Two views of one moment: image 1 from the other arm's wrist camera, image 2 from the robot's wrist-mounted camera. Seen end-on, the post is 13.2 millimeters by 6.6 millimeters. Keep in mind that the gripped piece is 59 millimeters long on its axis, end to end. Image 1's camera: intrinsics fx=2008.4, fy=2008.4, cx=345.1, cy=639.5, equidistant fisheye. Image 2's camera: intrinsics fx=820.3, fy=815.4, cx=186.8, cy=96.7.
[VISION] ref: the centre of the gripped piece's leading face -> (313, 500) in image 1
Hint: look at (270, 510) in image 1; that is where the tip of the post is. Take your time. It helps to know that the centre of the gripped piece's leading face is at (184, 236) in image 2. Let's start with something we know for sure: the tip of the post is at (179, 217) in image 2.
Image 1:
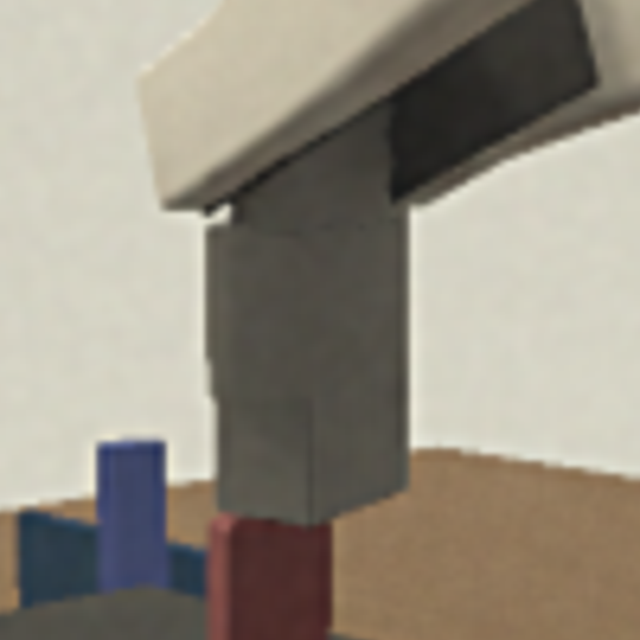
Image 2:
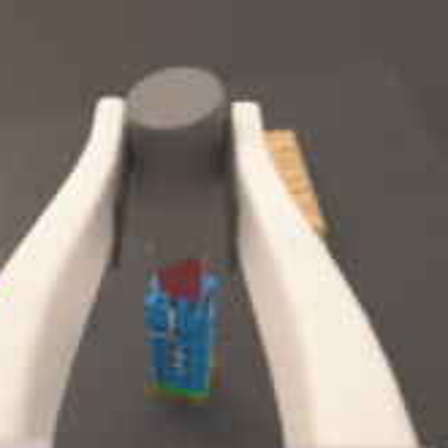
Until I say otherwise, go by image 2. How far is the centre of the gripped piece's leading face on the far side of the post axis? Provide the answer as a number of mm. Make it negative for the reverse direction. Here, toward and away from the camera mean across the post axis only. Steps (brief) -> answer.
Image 2: leading end at (184, 236), post at (179, 217)
Image 1: leading end at (313, 500), post at (270, 510)
Let g be the gap along the axis, d the offset away from image 2's camera, and s the offset to the right in image 2
s ≈ 1.1 mm
In image 2 it looks -4.8 mm out along the axis: 0.49 g + 0.87 d = -4.8
In image 1 it looks 1.2 mm out along the axis: 0.97 g + 0.2 d + 0.14 s = 1.2
Solving: g = 2.5 mm, d = -6.9 mm
=> -6.9

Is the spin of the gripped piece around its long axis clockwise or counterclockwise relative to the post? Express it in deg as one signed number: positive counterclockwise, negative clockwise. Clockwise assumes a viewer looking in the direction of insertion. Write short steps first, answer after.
Across its leading end, its midline runs from (147, 248) to (220, 223)
Matched to the post, that would run from (147, 228) to (222, 243)
So it's rolled about 33° counterclockwise
=> 33

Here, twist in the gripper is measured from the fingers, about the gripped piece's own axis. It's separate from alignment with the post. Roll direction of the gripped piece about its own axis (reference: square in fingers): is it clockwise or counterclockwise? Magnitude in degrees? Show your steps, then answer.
Across its leading end, its midline runs from (147, 248) to (220, 223)
Square in the fingers, that would run from (145, 236) to (223, 236)
So it's rolled about 21° counterclockwise
=> counterclockwise, 21°

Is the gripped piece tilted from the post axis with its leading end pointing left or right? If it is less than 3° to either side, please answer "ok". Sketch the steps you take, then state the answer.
Leading end at (184, 236)
50 mm back along its center line: (176, 123)
If it were straight, that would be at (183, 125)
The difference has a component of 6.8 px left
At about 4.68 px/mm, that's 6.8 / 4.68 = 1.5 mm
Its back end leans asin(1.5 / 50) = 2° that way, so its leading end points right
=> ok
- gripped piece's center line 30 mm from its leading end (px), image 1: (310, 237)
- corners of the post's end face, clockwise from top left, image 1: (225, 510), (304, 504), (315, 510), (235, 517)
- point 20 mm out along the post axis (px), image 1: (272, 340)
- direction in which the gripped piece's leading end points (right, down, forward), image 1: [0.01, 0.95, 0.31]
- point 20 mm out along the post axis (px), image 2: (179, 178)
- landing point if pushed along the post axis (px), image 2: (184, 240)
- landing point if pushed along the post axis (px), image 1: (313, 521)
